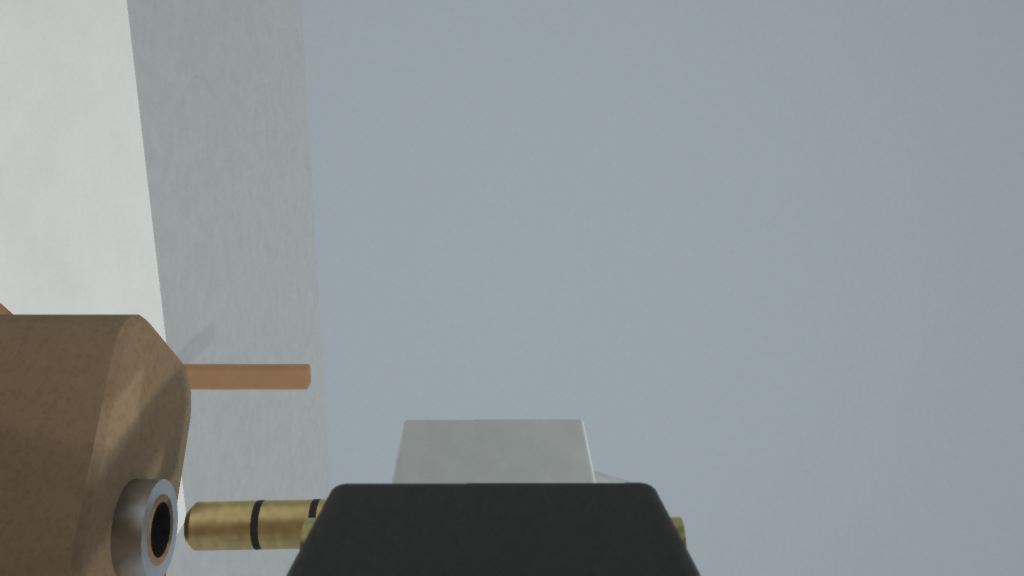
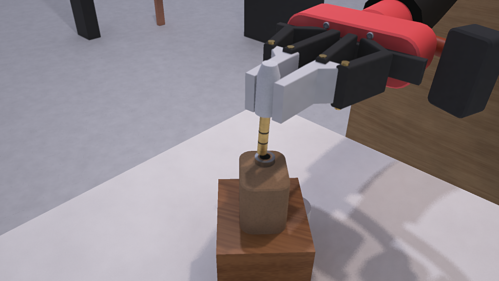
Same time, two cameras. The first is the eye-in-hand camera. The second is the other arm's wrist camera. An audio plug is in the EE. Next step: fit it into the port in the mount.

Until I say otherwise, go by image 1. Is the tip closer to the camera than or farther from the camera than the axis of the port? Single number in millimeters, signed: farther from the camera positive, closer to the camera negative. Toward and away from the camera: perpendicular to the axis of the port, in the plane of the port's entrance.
2
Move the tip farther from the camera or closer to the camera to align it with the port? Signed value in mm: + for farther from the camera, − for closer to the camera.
-2
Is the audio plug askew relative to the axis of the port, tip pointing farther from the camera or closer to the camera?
farther
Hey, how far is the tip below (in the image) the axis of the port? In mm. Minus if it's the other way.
0
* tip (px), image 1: [189, 526]
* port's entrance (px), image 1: [160, 529]
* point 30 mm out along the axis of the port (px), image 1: [390, 528]
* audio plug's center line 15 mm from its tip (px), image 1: [302, 524]
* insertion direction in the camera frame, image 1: [-1.00, 0.00, -0.02]
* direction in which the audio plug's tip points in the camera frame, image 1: [-1.00, 0.02, 0.01]
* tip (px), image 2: [261, 153]
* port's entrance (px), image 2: [264, 156]
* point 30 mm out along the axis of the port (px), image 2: [266, 115]
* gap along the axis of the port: 3 mm
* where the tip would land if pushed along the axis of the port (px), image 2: [261, 157]
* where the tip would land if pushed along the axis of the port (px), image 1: [166, 526]
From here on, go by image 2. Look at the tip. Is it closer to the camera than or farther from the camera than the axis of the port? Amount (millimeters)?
closer, 1 mm
